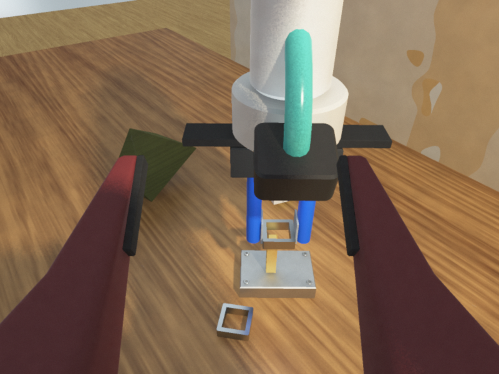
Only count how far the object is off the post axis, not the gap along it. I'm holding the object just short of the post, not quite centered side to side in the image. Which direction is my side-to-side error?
Rightward.
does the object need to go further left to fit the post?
yes
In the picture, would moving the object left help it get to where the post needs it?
Yes
